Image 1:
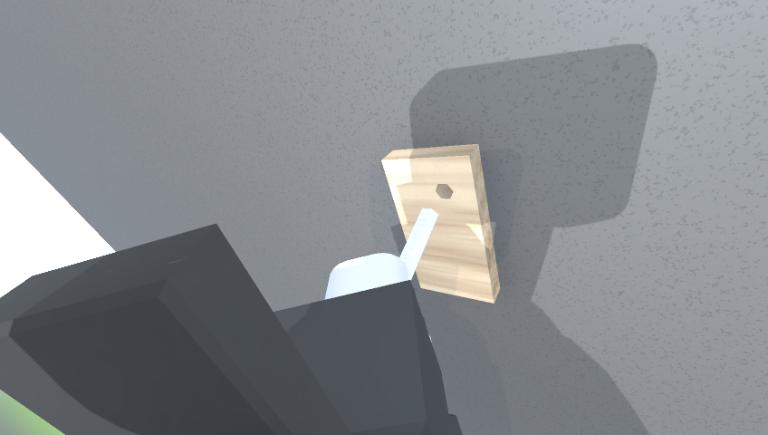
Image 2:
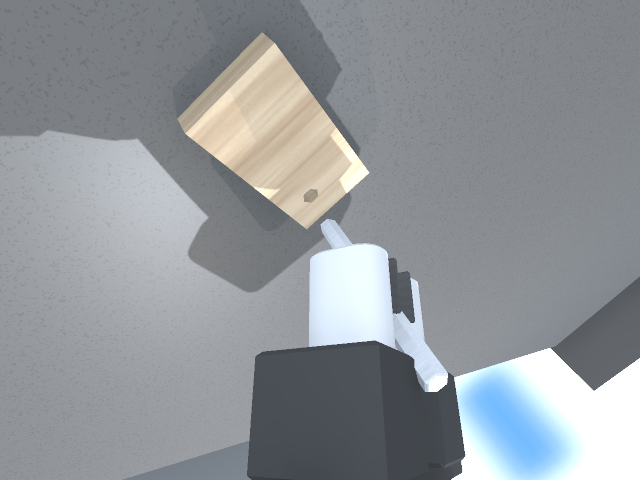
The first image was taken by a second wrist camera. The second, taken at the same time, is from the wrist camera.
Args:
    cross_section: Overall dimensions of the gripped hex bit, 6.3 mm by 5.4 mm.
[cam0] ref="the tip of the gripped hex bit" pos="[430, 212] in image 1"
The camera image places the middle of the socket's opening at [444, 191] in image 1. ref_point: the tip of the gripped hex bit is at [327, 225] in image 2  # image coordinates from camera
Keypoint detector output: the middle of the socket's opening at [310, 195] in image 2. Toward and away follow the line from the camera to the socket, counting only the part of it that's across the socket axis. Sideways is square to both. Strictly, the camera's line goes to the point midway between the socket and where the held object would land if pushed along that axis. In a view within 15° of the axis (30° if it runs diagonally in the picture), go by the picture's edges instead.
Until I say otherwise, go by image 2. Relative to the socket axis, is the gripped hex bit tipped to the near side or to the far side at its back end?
Near side

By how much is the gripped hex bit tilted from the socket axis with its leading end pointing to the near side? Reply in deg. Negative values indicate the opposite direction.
-18

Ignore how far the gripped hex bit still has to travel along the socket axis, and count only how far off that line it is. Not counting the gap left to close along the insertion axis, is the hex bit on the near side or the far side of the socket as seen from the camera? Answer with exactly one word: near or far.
far
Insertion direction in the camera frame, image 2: [-0.47, -0.65, 0.60]
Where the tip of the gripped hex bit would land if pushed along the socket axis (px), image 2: [308, 200]

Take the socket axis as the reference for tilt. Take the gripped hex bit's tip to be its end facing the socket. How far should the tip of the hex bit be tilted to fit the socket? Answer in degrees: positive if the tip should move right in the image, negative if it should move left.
-2°
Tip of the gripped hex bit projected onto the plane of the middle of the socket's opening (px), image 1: [448, 188]
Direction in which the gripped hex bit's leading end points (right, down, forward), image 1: [0.41, -0.77, 0.48]
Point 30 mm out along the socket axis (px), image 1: [404, 242]
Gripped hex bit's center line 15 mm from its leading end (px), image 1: [412, 252]
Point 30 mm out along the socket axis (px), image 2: [351, 248]

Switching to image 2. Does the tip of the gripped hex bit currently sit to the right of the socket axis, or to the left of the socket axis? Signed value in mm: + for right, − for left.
-1.8

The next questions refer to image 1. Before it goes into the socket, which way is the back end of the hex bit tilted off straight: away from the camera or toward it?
The back end is tilted 13° away from the camera.
